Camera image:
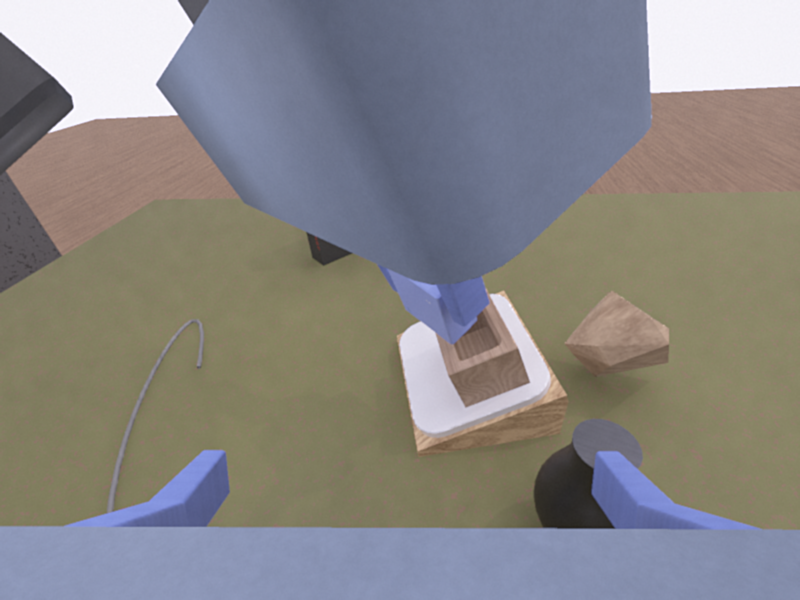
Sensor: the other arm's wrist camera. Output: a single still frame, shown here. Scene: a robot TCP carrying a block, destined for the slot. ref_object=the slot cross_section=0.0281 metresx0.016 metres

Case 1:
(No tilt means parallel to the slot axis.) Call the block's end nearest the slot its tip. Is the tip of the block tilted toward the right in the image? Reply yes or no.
no
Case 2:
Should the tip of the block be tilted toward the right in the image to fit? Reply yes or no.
yes
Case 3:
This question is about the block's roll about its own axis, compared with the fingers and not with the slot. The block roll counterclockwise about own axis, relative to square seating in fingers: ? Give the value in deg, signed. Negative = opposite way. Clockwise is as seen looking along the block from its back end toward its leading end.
-1
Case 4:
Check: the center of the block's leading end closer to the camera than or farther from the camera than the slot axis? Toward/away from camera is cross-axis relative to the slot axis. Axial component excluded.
farther
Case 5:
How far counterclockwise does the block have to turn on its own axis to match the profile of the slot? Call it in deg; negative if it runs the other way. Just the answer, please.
-30
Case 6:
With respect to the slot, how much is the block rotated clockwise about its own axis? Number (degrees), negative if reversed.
-30
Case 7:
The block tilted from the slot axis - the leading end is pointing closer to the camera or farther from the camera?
farther
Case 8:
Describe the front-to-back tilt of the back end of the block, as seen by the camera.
Leaning toward the camera
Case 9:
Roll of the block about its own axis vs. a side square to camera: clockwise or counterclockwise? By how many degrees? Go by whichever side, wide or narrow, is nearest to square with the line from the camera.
counterclockwise, 31 deg
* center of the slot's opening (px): [468, 327]
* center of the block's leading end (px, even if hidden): [440, 314]
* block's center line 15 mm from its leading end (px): [433, 292]
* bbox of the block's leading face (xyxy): [406, 287, 476, 344]
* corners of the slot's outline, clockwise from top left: [442, 313], [477, 299], [498, 342], [458, 359]
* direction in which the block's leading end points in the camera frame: [0.24, 0.56, 0.79]
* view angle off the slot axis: 47 deg
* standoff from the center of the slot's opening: 9 mm
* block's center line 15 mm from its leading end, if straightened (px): [426, 286]
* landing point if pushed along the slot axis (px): [448, 330]
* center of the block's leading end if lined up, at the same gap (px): [461, 310]
